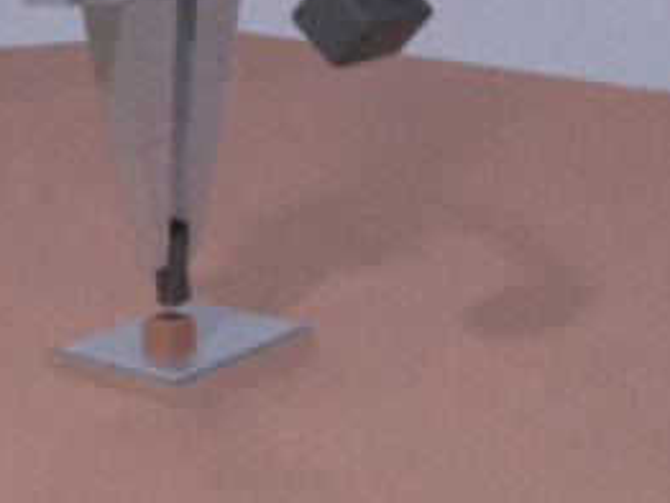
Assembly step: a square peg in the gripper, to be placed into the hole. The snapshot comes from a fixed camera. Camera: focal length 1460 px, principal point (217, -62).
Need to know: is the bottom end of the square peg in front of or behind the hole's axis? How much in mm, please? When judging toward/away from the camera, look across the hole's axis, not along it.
Can't tell exactly from this view: probably between 8.0 mm in front and 7.0 mm behind. A closer look or another angle would help.
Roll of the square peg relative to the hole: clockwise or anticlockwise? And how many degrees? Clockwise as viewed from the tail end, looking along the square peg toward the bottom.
Hard to tell from this view: somewhere between 45° clockwise and 6° anticlockwise. A closer look or another angle would help.
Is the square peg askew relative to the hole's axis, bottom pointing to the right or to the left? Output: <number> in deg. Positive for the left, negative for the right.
-5
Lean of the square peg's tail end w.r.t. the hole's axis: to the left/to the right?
left
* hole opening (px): (168, 316)
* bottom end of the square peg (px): (174, 302)
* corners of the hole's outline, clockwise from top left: (149, 317), (166, 310), (187, 315), (170, 322)
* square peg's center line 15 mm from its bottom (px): (170, 266)
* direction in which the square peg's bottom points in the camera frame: [0.09, 0.99, 0.14]
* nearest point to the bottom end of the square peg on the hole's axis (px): (168, 299)
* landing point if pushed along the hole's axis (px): (174, 319)
